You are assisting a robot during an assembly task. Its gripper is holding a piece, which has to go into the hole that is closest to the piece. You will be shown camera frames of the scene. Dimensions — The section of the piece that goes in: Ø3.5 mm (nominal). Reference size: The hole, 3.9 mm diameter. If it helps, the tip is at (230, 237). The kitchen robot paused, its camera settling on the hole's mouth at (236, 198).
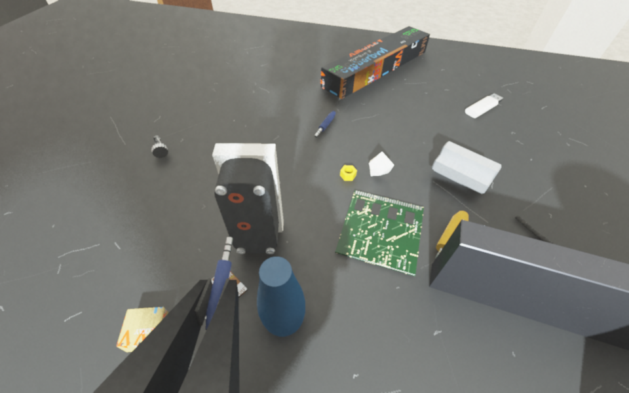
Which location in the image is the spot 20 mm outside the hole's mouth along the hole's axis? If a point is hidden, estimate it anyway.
(230, 226)

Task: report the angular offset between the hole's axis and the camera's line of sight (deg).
52

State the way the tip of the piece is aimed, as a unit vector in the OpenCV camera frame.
[0.04, -0.82, 0.57]

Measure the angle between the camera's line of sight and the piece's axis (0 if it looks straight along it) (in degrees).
64

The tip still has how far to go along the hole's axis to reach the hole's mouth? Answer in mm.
28.8 mm

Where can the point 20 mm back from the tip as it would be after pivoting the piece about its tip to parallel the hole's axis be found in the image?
(223, 272)

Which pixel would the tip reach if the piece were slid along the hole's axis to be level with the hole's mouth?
(238, 195)

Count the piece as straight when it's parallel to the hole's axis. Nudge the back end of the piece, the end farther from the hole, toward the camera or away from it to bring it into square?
Toward the camera

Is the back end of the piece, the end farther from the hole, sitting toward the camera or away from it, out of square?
Away from it

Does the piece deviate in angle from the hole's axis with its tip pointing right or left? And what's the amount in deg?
1° right

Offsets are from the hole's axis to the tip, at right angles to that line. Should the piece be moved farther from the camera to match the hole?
Yes

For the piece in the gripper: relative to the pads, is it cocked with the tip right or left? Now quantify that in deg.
2° right
